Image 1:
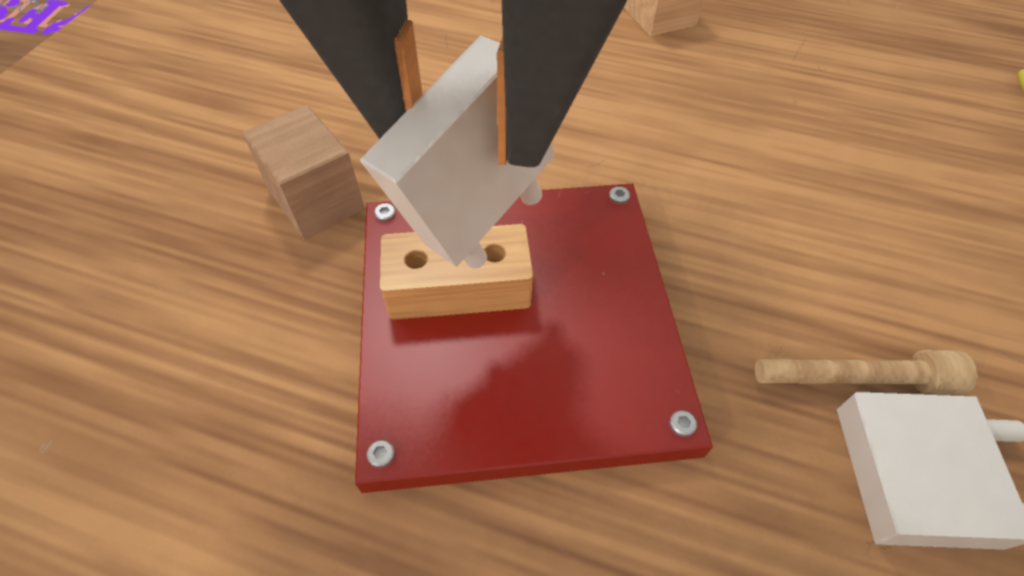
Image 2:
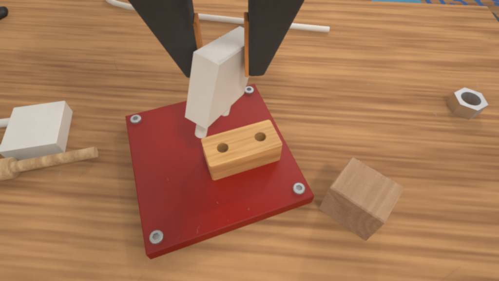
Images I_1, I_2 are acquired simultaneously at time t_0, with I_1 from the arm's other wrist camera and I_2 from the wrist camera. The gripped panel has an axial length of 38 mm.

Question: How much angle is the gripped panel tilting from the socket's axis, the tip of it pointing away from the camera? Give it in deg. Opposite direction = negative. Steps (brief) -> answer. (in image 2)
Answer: If it were straight, the gripped panel would be seen about 40° from end-on
It's seen about 49° from end-on
Its rear end leans 49 - 40 = 9° further from the camera, so its tip points nearer to the camera
So: -9
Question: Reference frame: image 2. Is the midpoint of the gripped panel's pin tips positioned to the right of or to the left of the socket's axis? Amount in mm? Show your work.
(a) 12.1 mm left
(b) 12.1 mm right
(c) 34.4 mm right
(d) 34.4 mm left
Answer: Tip at (212, 123), socket at (241, 141)
Gap along the axis ≈ 13.6 mm
Pushed straight in, it lands at (215, 142)
Its miss has a component of 26.0 px to the left
Scale that way ≈ 2.14 px/mm
Offset = 26.0 / 2.14 = 12.1 mm
So: a
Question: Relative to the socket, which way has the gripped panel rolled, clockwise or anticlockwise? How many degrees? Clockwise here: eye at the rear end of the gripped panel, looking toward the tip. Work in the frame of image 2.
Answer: Anticlockwise, 42°
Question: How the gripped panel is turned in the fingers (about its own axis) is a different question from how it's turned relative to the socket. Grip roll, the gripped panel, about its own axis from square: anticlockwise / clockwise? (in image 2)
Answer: Clockwise
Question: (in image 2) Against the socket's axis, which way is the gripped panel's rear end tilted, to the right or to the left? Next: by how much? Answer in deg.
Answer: Right, 15°
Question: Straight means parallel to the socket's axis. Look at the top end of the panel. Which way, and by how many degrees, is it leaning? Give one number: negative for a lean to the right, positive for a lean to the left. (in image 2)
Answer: -15°
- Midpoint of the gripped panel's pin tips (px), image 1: (505, 228)
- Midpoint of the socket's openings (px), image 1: (455, 255)
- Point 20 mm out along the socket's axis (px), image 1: (448, 198)
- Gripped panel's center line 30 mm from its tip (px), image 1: (456, 136)
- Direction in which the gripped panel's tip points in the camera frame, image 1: [0.27, 0.45, 0.85]
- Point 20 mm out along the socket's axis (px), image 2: (240, 113)
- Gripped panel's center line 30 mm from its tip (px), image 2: (226, 62)
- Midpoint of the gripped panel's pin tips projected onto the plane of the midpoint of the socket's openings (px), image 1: (505, 265)
